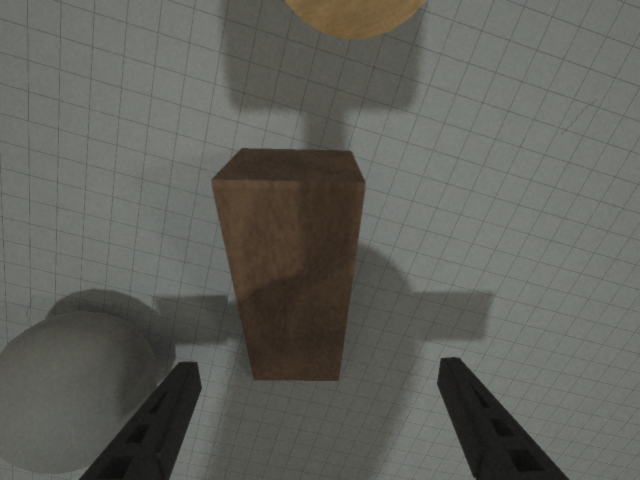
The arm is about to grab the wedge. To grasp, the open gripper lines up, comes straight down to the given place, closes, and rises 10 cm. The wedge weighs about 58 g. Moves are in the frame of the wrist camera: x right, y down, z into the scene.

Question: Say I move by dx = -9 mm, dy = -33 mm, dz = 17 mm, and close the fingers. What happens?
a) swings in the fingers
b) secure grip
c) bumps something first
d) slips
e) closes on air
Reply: b

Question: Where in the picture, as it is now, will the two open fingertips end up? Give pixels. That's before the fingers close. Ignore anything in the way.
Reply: (188, 267) and (398, 264)

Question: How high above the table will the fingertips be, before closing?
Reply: 15 mm
